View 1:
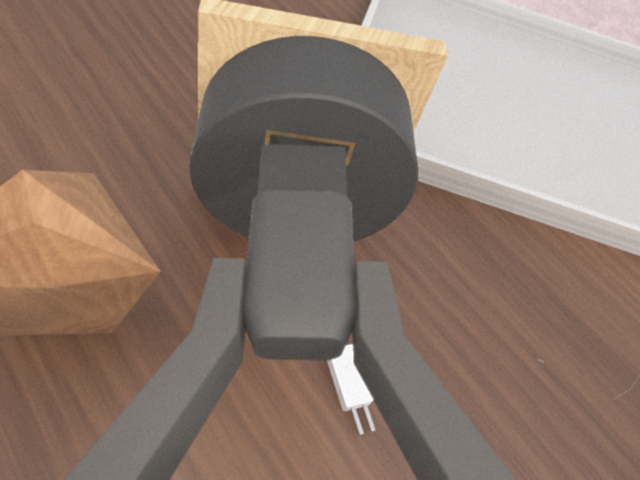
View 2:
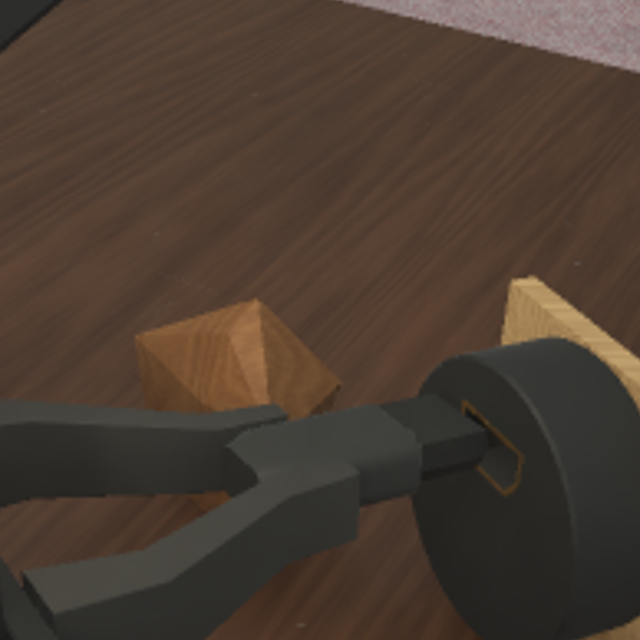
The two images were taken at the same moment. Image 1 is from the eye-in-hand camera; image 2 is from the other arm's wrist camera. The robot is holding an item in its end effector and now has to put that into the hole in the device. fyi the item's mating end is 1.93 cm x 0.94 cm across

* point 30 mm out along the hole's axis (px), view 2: [360, 482]
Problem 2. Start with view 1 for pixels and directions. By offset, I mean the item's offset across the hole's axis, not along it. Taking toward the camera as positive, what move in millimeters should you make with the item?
-5.3 mm
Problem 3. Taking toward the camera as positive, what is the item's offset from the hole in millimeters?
5.3 mm
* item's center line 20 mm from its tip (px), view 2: [373, 452]
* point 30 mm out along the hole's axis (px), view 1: [304, 251]
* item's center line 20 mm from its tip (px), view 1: [301, 225]
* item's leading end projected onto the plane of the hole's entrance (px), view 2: [487, 425]
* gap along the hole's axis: 7.0 mm
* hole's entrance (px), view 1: [307, 154]
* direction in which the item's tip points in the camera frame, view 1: [0.00, -0.81, 0.59]
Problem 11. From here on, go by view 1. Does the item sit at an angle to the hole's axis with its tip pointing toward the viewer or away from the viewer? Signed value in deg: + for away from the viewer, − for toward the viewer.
+1
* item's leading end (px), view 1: [303, 159]
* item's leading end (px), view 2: [458, 432]
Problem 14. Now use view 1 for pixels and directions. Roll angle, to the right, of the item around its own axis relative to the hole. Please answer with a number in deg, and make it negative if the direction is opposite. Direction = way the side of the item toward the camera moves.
-8
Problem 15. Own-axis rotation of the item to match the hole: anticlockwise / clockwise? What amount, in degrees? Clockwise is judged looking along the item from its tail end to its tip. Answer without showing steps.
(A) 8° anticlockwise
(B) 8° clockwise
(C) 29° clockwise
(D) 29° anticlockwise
B
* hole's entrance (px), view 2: [488, 451]
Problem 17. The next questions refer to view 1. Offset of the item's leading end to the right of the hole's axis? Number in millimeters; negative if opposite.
-0.9
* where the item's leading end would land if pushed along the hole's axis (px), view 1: [304, 138]
